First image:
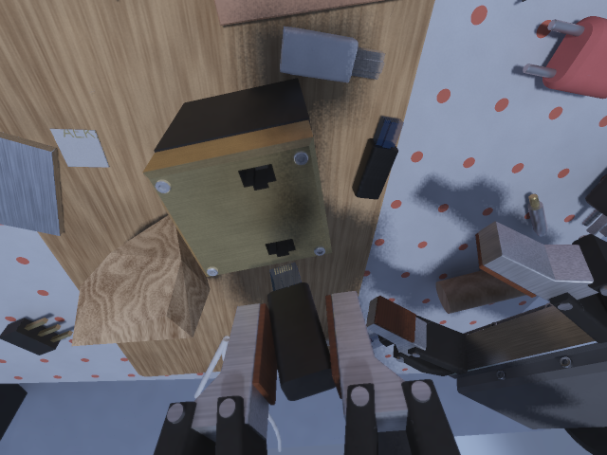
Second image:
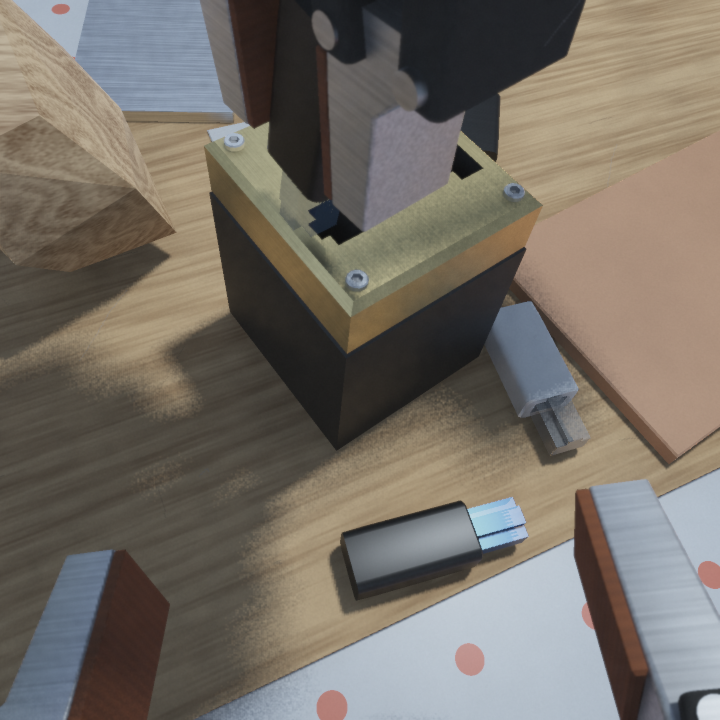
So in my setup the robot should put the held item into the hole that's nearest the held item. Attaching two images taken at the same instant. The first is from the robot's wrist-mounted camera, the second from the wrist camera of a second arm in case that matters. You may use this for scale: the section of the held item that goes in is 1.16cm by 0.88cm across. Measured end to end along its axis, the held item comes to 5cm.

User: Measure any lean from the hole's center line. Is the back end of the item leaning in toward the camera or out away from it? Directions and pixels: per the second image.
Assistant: toward

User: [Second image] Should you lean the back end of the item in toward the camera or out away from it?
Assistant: away

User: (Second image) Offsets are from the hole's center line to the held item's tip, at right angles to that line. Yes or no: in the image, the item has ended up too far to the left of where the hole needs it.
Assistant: Yes

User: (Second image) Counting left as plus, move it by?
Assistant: -6.2 mm

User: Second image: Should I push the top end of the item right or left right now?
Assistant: Left

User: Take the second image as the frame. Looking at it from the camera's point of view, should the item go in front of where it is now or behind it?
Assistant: behind

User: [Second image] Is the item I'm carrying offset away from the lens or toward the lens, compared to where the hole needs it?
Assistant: It's offset toward the lens.

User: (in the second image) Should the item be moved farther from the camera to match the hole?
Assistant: Yes
